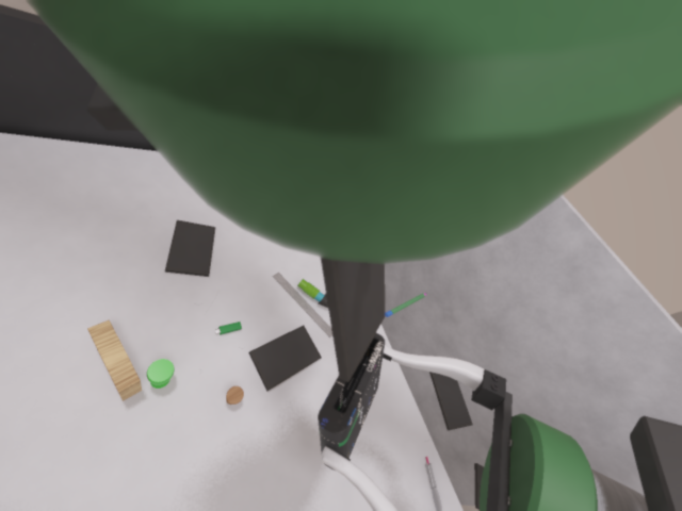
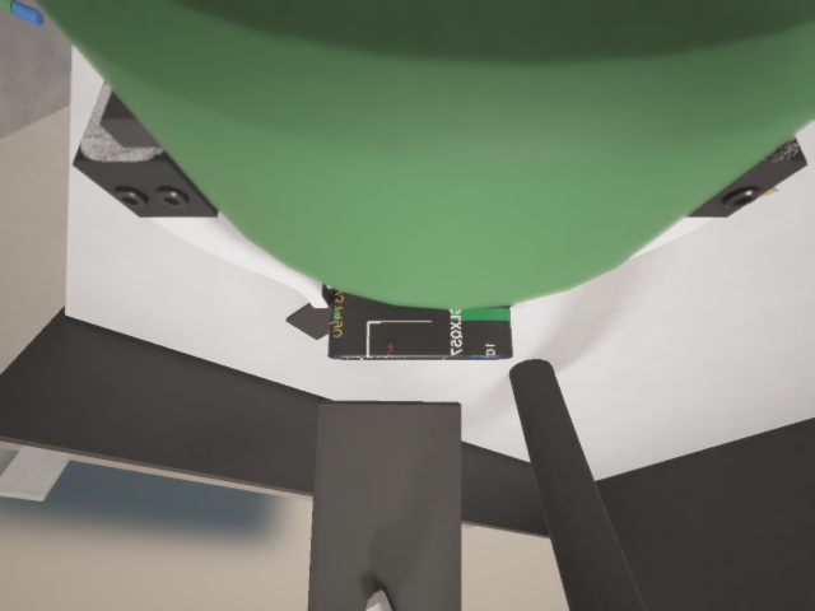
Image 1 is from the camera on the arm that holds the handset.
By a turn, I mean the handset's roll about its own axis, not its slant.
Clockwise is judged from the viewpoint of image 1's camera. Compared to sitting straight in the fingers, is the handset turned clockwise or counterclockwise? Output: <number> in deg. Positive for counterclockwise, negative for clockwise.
-28.8

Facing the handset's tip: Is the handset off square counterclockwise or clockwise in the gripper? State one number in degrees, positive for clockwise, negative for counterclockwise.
-28.8

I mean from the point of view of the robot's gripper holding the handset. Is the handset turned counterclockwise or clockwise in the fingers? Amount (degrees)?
28.8° clockwise
